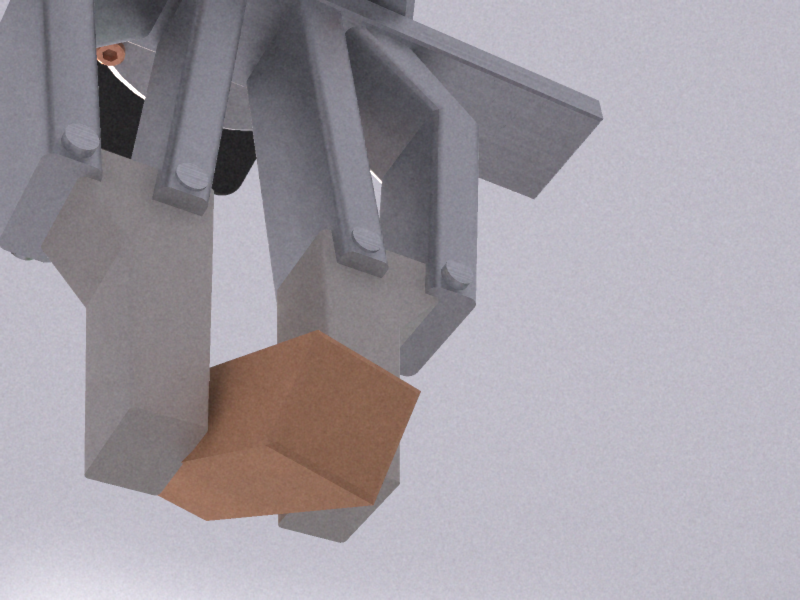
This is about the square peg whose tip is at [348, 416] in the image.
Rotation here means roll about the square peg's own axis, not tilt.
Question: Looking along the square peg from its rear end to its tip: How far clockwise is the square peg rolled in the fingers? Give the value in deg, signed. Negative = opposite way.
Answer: -13
